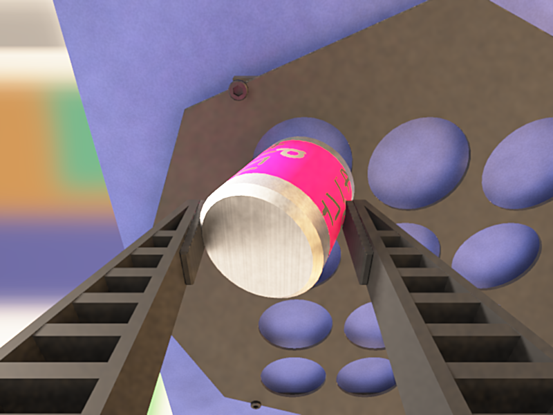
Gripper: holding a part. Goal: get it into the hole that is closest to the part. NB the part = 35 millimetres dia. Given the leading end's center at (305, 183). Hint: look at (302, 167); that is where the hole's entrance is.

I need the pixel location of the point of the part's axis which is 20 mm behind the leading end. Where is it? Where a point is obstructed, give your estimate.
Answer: (284, 210)

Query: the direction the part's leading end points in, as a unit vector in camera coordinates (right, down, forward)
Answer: [0.39, -0.47, 0.79]

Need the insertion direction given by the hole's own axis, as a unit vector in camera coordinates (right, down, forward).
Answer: [0.00, -0.50, 0.86]

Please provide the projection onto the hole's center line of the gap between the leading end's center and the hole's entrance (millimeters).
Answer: 14.1

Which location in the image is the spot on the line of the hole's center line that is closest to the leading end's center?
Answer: (304, 183)

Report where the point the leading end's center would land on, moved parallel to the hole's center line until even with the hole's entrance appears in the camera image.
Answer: (302, 167)

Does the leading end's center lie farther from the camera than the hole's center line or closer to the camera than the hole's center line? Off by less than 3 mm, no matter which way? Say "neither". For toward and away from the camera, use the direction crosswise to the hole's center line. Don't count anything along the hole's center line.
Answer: neither

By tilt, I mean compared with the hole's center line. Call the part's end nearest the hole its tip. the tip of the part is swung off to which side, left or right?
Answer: right

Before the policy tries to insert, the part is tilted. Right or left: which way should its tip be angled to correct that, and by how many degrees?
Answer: Left, 22 degrees
